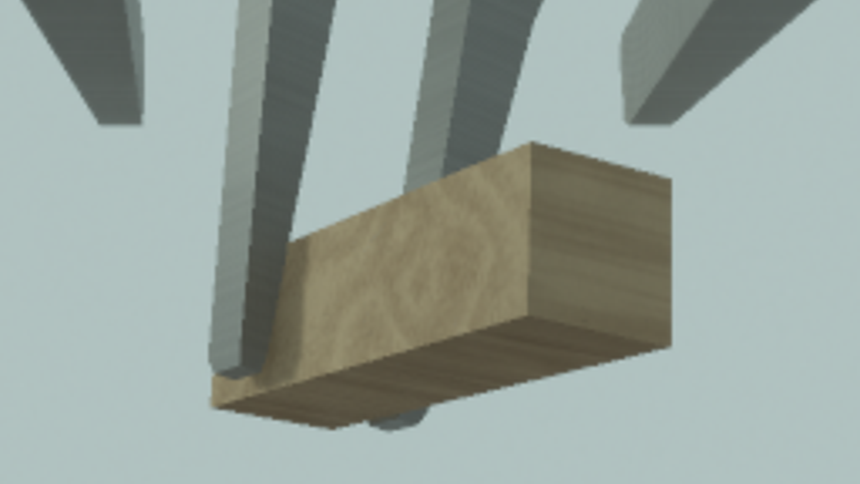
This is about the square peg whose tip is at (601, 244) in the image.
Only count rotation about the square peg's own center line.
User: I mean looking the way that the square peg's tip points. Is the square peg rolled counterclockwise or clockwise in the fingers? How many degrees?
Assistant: clockwise, 7 degrees
